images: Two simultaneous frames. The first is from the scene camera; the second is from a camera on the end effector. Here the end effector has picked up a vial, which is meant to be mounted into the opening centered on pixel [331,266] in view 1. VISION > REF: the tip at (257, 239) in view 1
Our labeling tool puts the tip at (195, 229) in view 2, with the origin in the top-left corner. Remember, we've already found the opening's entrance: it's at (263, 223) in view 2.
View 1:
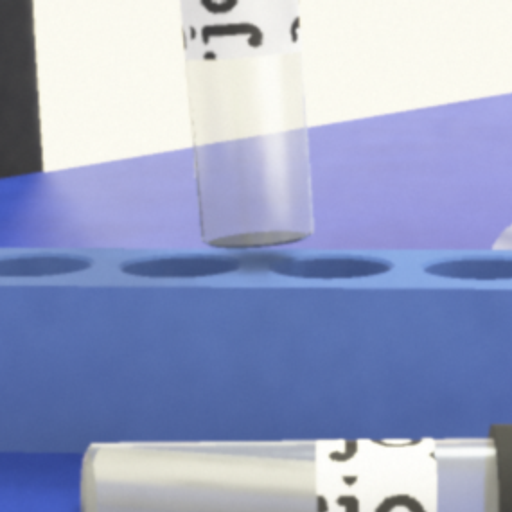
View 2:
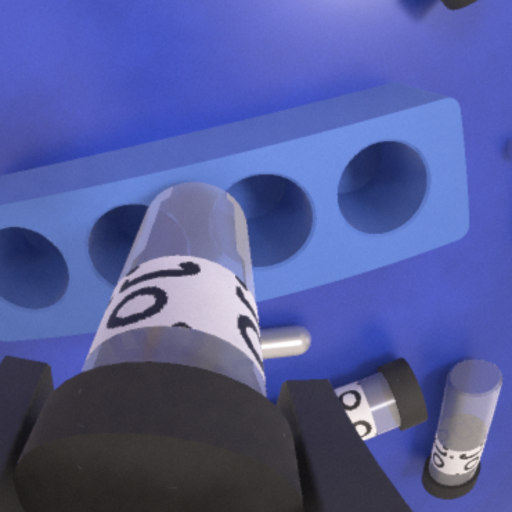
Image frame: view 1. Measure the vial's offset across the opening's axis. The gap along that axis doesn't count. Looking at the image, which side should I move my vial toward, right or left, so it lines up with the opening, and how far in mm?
Right, 18 mm
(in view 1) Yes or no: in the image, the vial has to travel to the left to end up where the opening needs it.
No
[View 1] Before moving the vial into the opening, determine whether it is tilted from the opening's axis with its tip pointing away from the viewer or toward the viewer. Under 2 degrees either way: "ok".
ok
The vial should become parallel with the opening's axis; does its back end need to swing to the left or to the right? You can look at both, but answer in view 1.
right
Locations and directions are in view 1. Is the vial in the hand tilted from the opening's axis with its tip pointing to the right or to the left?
right
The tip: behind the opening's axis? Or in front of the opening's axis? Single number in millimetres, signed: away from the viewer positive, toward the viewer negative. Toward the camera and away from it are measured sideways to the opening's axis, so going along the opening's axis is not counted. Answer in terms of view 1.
7
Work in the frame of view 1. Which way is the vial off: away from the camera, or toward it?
away
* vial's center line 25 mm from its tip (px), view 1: (249, 133)
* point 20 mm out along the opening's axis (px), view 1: (330, 181)
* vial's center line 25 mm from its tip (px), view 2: (189, 274)
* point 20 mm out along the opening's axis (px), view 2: (275, 255)
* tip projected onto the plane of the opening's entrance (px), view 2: (195, 221)
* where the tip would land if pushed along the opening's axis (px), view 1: (258, 261)
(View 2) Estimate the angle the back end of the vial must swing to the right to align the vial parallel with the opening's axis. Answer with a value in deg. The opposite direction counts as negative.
3
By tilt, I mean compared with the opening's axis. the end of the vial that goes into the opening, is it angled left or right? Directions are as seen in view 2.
right
